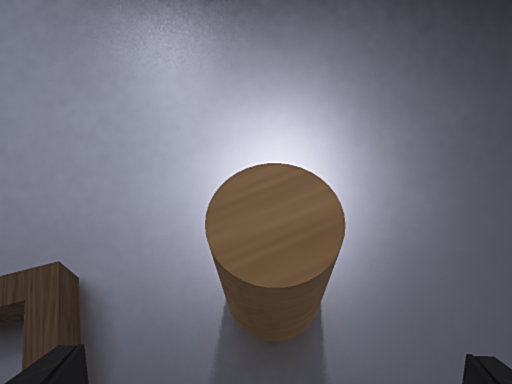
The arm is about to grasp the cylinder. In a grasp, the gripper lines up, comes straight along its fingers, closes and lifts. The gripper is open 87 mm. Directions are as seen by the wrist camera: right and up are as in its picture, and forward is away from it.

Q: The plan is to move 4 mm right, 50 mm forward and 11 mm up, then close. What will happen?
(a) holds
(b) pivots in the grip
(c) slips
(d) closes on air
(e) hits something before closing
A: a

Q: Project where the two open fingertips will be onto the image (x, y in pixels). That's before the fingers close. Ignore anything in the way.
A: (157, 275) and (399, 280)

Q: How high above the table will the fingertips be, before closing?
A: 50 mm

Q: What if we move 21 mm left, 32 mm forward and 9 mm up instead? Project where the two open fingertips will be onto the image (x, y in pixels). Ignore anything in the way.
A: (64, 293) and (339, 299)

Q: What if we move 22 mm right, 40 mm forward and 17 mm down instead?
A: (203, 364) and (466, 372)
